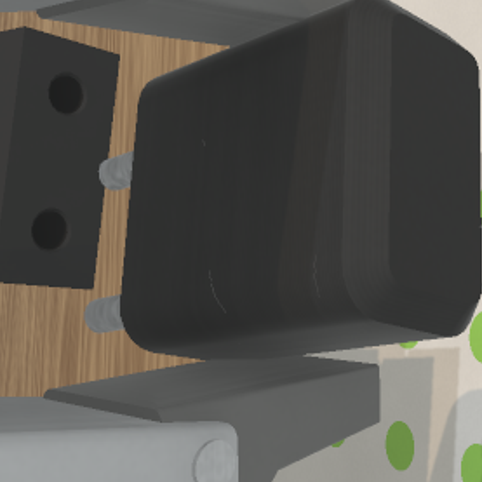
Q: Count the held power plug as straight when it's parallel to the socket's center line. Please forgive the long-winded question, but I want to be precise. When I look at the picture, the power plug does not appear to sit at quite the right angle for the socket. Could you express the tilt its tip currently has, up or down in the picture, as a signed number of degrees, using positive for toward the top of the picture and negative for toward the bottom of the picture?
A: -10°
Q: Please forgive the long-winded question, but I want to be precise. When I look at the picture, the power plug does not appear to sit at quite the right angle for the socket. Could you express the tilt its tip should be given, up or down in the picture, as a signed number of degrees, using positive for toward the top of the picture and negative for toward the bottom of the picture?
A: +10°
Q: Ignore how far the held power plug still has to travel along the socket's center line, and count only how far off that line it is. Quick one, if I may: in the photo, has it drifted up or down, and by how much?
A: Down, 11.2 mm
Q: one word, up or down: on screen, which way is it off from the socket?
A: down
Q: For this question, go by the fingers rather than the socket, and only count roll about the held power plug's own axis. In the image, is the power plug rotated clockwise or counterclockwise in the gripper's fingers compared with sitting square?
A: clockwise
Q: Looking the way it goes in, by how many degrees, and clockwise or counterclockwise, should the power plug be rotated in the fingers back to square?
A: It should be rotated 14° counterclockwise back to square.
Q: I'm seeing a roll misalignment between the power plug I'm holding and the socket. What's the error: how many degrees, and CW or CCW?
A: 5° CW
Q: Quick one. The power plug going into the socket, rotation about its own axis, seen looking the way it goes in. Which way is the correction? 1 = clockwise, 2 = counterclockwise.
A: 2
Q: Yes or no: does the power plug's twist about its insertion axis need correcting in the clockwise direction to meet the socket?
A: No
